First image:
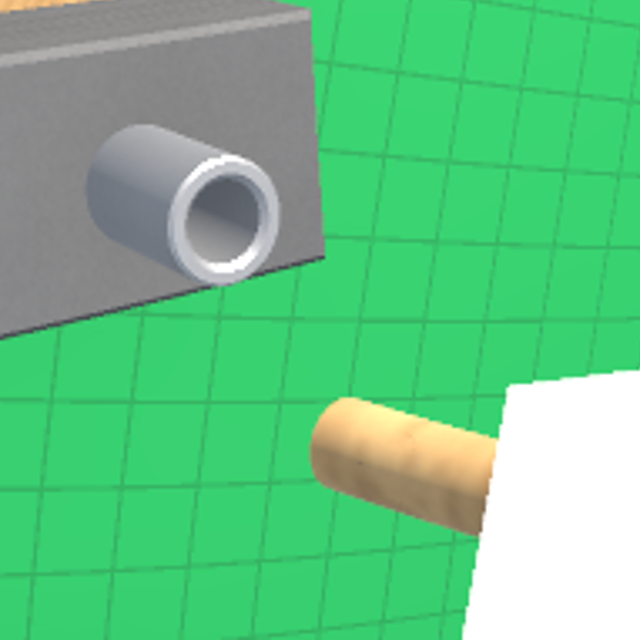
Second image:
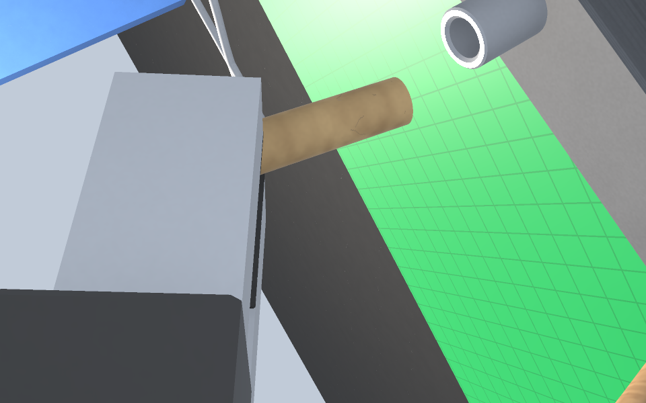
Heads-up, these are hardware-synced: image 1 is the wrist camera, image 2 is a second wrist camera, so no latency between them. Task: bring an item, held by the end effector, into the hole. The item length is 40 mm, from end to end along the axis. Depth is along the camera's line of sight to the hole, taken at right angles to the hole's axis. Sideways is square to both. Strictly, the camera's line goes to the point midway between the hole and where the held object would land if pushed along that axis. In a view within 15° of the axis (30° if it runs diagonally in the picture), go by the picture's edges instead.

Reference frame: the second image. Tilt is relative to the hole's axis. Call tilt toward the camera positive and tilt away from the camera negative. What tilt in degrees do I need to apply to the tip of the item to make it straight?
-3°
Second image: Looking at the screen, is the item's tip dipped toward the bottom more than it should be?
Yes
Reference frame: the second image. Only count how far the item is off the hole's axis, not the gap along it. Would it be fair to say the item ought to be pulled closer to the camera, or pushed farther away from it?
pushed
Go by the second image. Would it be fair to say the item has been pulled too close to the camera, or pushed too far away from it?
pulled
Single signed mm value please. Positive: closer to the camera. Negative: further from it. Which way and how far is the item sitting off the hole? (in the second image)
12.7
